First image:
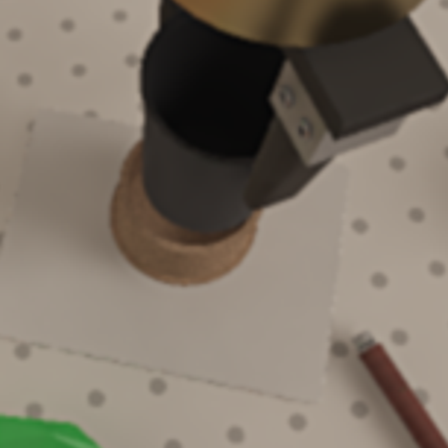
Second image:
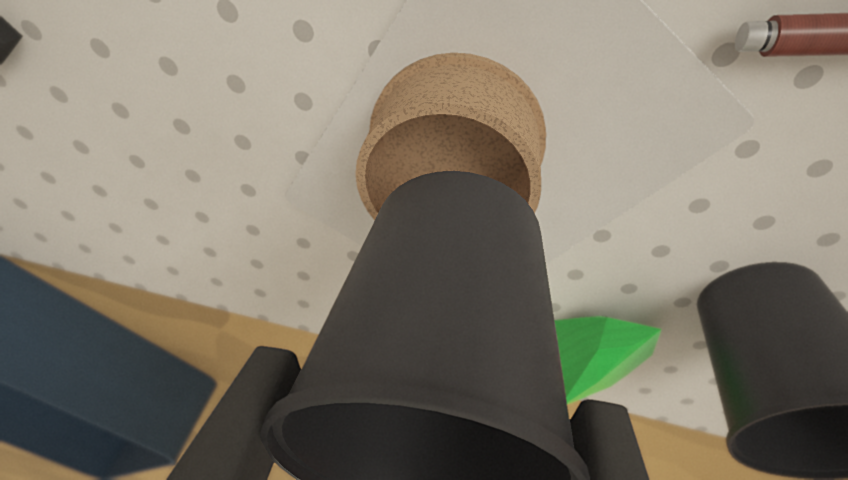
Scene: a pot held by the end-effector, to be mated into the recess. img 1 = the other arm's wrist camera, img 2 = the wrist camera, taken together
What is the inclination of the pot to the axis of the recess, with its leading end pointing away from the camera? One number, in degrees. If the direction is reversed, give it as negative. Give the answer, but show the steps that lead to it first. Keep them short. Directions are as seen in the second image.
If it were straight, the pot would be seen about 43° from end-on
It's seen about 43° from end-on
Its rear end leans 43 - 43 = 0°
Final answer: 0
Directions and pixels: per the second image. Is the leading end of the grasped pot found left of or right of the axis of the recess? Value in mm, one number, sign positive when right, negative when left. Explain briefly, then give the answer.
Leading end at (456,239), recess at (445,190)
Gap along the axis ≈ 17.0 mm
Pushed straight in, it lands at (463,196)
Its miss has a component of 18.8 px right
Scale that way ≈ 3.75 px/mm
Offset = 18.8 / 3.75 = 5.0 mm
Final answer: +5.0
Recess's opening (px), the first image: (192,185)
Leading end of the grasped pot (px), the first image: (203,175)
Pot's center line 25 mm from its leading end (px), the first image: (216,135)
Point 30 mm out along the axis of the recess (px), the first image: (206,140)
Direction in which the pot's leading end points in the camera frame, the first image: [0.02, 0.33, 0.94]
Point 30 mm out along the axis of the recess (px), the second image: (428,273)
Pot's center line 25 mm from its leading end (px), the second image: (443,324)
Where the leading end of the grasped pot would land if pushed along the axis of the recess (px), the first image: (195,199)
